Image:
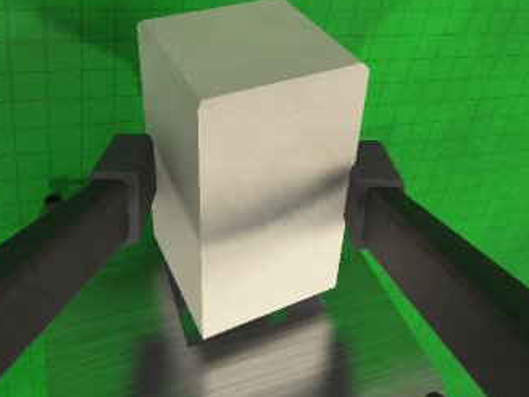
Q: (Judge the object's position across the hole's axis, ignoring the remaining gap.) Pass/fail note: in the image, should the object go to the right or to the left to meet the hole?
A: To the left
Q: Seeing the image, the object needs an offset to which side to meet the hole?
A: The left
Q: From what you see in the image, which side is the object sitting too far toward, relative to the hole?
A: The right
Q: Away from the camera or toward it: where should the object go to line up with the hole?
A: Away from it
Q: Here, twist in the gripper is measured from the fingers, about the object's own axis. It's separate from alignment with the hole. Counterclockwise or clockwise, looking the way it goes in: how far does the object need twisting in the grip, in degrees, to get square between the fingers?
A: clockwise, 26 degrees
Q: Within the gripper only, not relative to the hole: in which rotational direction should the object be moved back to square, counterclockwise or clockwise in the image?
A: Clockwise
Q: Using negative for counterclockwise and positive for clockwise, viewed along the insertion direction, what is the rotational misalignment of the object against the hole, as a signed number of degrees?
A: -7°
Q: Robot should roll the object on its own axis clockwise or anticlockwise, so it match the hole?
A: clockwise
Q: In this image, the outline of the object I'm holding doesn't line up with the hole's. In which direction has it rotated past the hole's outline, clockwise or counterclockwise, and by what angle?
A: Counterclockwise, 7°.
